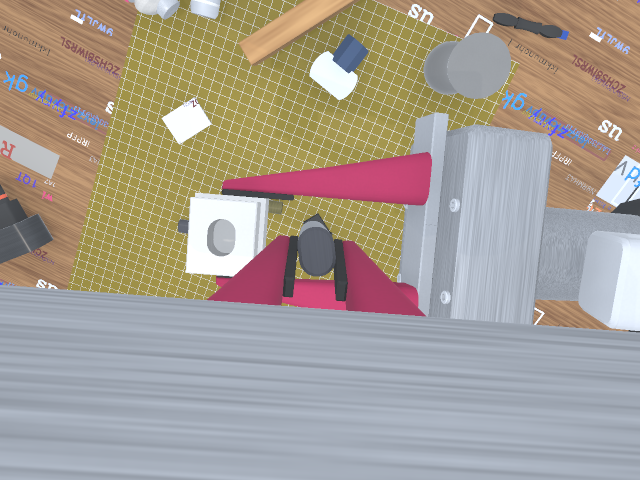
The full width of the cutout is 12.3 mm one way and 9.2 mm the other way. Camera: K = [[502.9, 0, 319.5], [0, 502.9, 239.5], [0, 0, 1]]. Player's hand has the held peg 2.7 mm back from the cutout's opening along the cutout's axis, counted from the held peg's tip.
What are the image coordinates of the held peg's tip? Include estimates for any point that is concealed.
[313, 238]
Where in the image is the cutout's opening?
[221, 237]
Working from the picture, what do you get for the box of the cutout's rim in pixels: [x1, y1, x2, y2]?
[206, 219, 235, 256]
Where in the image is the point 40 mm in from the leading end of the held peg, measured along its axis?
[316, 249]
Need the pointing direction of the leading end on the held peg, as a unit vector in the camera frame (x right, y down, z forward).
[-0.03, -0.07, 1.00]
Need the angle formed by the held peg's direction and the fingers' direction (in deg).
16°
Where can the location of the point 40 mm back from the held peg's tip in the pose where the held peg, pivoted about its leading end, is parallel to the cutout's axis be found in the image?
[314, 250]
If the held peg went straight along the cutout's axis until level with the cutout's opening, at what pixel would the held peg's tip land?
[313, 238]
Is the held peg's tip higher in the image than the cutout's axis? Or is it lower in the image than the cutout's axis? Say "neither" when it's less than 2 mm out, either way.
neither
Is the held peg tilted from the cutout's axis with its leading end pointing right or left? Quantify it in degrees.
0°
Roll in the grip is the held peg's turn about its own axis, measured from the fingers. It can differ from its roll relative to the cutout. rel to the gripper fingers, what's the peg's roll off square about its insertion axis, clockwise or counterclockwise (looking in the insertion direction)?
counterclockwise
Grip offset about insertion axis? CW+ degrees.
-11°
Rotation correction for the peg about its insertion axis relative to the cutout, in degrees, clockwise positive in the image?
+11
